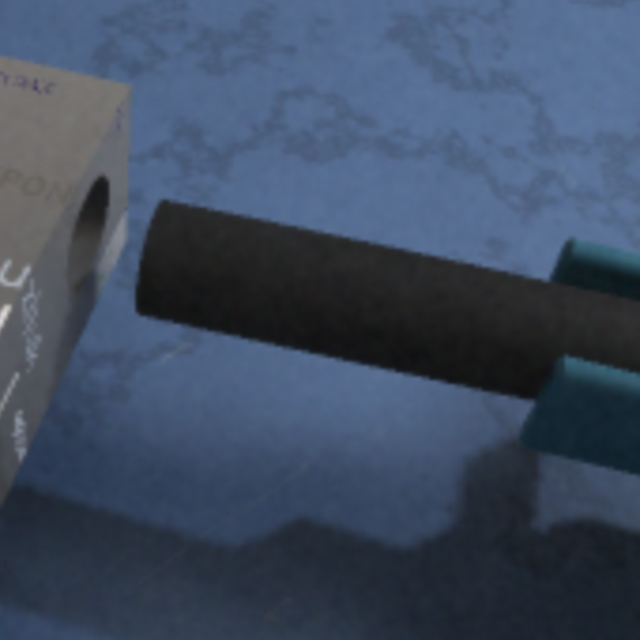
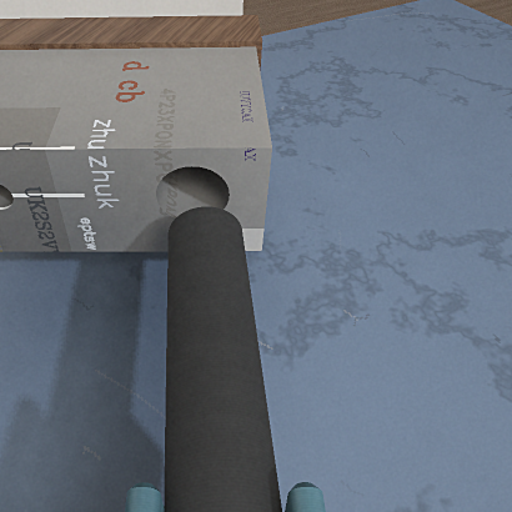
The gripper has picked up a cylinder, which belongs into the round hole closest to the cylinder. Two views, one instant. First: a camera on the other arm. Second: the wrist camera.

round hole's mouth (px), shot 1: (88,234)
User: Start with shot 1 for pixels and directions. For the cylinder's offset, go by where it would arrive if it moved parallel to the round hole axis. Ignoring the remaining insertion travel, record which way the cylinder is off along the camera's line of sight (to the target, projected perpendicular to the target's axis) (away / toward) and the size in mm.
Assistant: Away, 6.3 mm
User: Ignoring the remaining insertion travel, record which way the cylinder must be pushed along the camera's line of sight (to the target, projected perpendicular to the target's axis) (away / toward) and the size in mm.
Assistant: Toward, 6.3 mm
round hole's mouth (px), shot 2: (192,195)
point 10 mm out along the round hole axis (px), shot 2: (192,220)
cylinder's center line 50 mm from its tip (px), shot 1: (439,319)
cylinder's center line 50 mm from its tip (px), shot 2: (216,407)
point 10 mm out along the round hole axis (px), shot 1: (145,249)
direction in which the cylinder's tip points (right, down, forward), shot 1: [-0.96, -0.21, 0.20]
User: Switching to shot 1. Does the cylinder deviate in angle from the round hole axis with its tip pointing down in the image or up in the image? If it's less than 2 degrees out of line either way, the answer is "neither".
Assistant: down
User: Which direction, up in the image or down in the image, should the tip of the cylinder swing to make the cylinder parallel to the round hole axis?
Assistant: up
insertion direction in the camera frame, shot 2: [0.02, -0.68, 0.73]
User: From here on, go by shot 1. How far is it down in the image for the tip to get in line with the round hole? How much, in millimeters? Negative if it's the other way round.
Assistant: -0.9
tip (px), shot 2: (205,234)
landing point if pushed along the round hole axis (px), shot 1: (95,242)
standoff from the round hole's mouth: 10.2 mm
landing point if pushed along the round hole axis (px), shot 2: (205,209)
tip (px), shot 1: (151,257)
